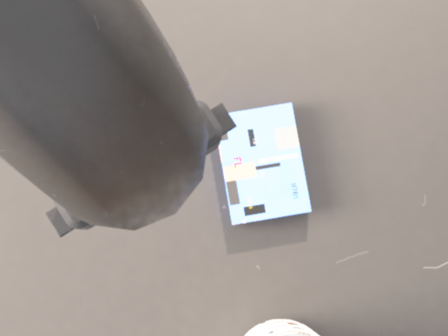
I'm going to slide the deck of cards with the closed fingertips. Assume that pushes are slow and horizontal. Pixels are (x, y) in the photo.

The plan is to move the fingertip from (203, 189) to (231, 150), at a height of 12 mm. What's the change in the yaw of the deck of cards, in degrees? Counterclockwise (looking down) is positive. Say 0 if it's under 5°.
-18
